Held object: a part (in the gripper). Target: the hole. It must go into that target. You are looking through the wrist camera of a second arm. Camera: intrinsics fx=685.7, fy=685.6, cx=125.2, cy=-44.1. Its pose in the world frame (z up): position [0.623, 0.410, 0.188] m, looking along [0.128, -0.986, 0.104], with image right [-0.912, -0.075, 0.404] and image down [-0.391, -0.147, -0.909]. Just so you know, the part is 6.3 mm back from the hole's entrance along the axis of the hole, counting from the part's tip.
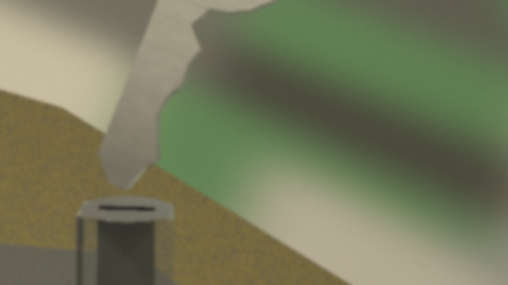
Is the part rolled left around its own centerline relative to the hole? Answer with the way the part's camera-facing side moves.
Yes
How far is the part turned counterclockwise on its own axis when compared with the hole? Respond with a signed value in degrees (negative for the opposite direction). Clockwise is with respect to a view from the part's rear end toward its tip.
-14
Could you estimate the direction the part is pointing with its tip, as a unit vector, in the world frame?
[-0.04, -0.02, -1.00]
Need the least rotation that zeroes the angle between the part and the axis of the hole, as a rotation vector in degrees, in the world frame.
[-2, 21, 0]
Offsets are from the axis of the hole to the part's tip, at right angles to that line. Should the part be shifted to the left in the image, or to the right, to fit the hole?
It should be shifted to the right.
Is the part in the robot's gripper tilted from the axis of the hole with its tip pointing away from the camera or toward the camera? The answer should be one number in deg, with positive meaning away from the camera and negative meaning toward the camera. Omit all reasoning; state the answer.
0
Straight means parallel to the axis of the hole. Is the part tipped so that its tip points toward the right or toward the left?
Its tip points toward the left.
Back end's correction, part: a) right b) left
b
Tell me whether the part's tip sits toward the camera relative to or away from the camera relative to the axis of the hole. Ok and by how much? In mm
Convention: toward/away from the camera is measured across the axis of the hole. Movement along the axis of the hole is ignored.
Toward, 11.7 mm
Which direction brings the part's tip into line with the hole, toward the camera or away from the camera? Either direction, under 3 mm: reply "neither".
Away
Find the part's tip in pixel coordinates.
[119, 185]
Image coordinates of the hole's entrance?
[126, 208]
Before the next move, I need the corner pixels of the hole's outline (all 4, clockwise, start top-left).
[99, 205], [155, 207], [154, 211], [97, 210]
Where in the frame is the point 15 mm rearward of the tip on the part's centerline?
[157, 86]
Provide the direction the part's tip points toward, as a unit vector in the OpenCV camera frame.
[-0.37, 0.92, -0.09]
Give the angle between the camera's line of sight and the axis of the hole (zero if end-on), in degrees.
75°
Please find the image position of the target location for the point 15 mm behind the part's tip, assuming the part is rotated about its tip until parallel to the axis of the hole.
[120, 78]
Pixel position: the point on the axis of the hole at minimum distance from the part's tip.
[126, 168]
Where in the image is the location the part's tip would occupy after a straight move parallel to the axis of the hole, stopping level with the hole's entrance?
[118, 231]
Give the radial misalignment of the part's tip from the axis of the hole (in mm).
11.7 mm
